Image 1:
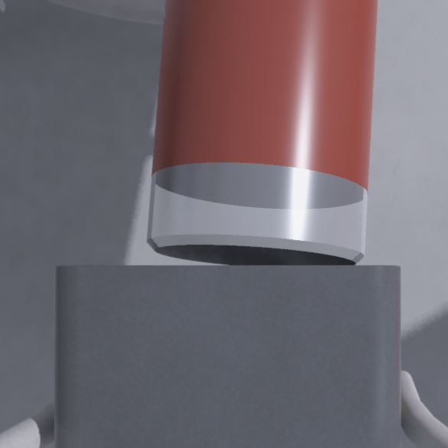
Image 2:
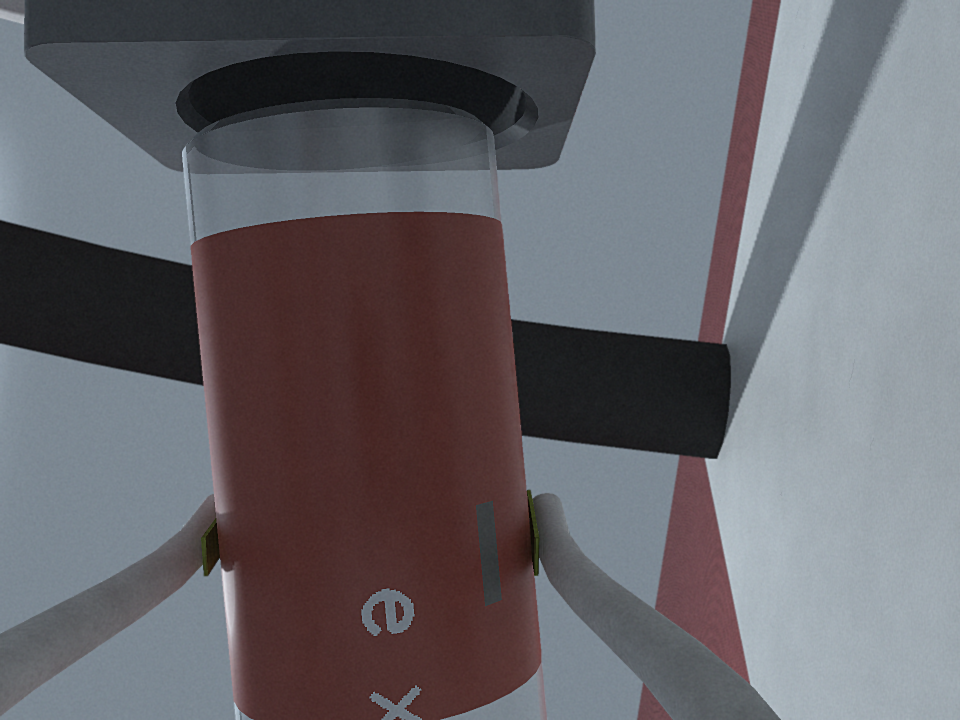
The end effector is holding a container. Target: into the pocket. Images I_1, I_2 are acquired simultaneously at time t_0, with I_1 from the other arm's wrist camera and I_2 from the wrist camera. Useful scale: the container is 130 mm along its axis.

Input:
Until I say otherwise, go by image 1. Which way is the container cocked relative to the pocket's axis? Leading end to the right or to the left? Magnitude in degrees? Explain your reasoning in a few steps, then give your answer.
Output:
Leading end at (256, 258)
50 mm back along its center line: (269, 65)
If it were straight, that would be at (256, 59)
The difference has a component of 12.9 px to the right
At about 3.94 px/mm, that's 12.9 / 3.94 = 3.3 mm
Its rear end leans asin(3.3 / 50) = 4° that way, so its leading end points to the left
=> left, 4°
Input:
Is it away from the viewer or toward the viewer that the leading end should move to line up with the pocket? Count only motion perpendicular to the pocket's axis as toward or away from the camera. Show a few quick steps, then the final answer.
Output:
Image 1: leading end at (256, 258), pocket at (247, 268)
Image 2: leading end at (340, 139), pocket at (361, 120)
Let g be the gap along the axis, d the offset away from image 1's camera, and s the offset to the right in image 1
s ≈ 2.2 mm
In image 1 it looks 2.6 mm out along the axis: 1.0 g - 0.02 d = 2.6
In image 2 it looks -3.7 mm across the axis (right is positive): 0.98 d + 0.21 s = -3.7
Solving: g = 2.5 mm, d = -4.2 mm
=> away
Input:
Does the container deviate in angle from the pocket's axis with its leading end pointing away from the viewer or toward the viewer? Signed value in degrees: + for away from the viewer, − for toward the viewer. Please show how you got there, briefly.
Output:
Leading end at (256, 258)
50 mm back along its center line: (269, 65)
If it were straight, that would be at (256, 59)
The difference has a component of 4.3 px away from the viewer
At about 1.24 px/mm, that's 4.3 / 1.24 = 3.5 mm
Its rear end leans asin(3.5 / 50) = 4° that way, so its leading end points toward the viewer
=> -4
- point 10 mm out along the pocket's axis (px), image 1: (247, 230)
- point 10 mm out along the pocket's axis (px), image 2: (362, 177)
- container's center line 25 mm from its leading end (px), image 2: (354, 280)
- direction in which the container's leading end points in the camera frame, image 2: [-0.09, -1.00, -0.01]
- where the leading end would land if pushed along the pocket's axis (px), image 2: (340, 125)
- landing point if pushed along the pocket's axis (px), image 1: (256, 268)
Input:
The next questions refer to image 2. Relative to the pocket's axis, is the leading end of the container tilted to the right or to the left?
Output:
left
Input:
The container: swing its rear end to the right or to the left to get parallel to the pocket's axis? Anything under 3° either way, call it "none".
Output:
left
